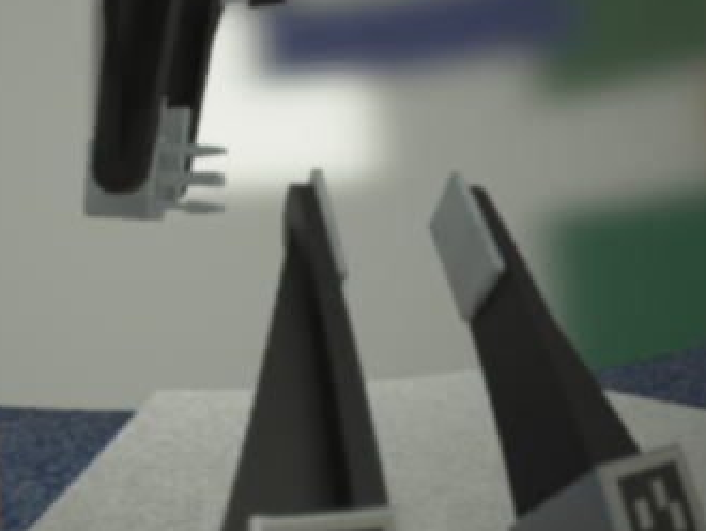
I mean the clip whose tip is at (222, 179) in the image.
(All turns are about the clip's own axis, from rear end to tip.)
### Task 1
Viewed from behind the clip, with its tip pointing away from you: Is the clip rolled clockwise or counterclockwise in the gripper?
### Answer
Clockwise
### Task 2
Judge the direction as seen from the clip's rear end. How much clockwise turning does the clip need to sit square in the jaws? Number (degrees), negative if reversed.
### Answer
-7
